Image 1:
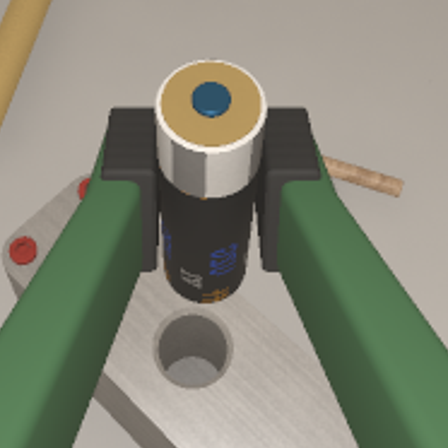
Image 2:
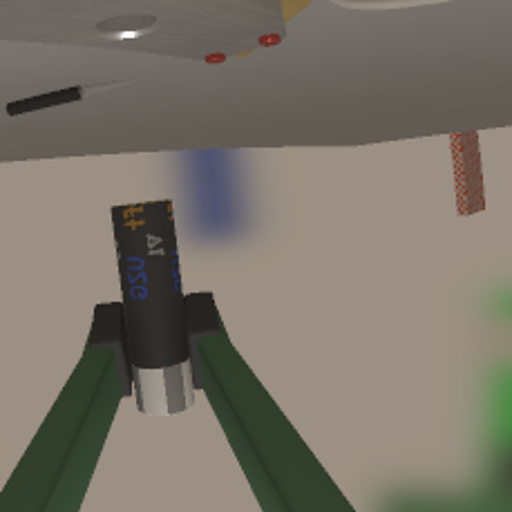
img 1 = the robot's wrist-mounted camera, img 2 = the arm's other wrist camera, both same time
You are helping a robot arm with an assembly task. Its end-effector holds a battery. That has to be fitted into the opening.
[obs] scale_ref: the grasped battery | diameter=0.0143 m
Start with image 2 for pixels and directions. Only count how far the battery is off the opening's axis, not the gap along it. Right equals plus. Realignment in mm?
1.9 mm

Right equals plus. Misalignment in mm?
-1.9 mm
